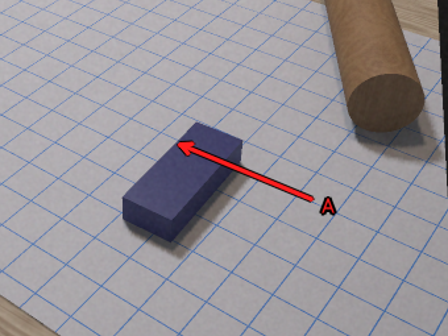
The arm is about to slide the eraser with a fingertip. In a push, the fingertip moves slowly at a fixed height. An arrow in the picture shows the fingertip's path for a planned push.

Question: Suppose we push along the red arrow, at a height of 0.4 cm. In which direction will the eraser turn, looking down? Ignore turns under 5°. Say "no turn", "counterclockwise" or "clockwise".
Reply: counterclockwise
